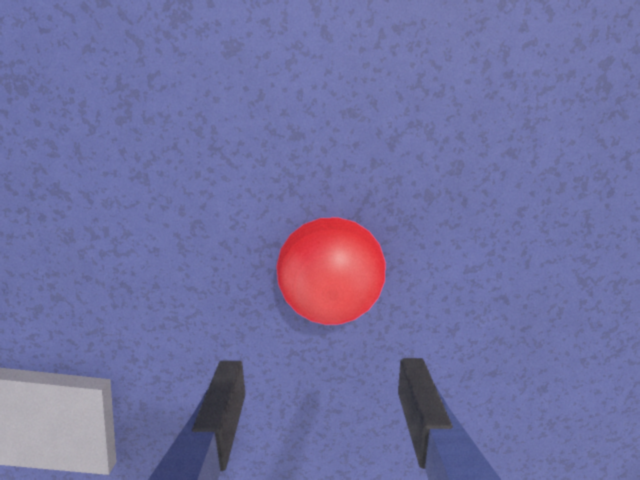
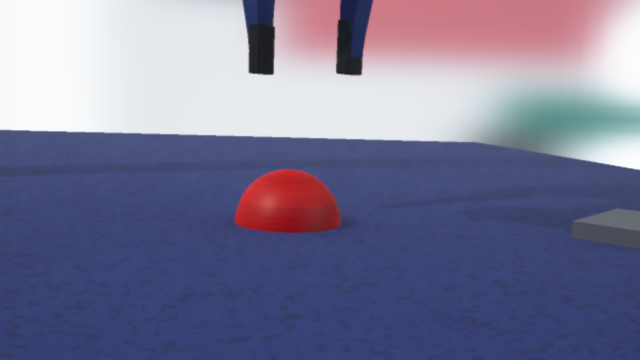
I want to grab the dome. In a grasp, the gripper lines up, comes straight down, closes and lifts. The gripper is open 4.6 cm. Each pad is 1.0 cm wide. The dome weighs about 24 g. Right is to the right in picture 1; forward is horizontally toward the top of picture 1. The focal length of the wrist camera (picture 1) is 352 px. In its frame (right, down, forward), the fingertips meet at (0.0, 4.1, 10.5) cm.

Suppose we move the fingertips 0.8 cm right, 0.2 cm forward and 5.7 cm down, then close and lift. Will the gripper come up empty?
Yes.

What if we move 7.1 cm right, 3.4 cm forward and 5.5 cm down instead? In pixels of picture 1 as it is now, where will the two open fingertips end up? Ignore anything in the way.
(437, 217) and (548, 216)

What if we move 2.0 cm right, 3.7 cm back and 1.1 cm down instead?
(313, 440) and (440, 438)
